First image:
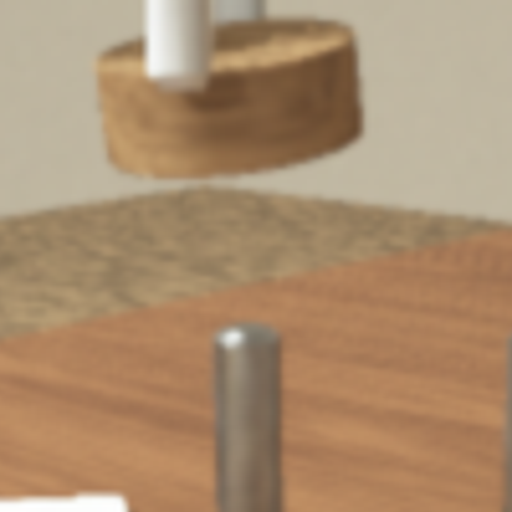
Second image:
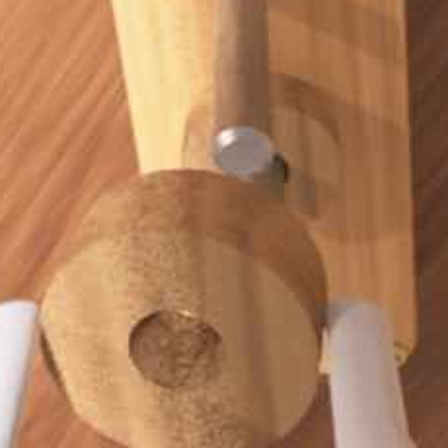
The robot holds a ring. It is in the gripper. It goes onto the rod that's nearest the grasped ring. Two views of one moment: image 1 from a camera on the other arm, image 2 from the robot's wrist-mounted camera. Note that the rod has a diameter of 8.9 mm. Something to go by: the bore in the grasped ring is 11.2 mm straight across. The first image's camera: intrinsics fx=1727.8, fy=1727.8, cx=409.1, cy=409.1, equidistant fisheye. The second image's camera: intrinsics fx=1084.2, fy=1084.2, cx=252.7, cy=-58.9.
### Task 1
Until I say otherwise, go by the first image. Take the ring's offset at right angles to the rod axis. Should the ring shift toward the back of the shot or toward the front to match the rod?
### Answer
Toward the back

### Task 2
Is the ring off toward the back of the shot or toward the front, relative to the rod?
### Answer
Toward the front

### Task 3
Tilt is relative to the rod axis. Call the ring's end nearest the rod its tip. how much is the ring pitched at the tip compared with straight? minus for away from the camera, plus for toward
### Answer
-8°

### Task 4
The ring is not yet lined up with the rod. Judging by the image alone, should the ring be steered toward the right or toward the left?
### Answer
Toward the right

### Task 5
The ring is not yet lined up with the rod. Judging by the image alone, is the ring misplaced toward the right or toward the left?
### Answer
Toward the left

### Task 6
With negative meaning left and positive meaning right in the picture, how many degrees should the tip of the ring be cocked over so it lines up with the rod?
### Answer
-6°
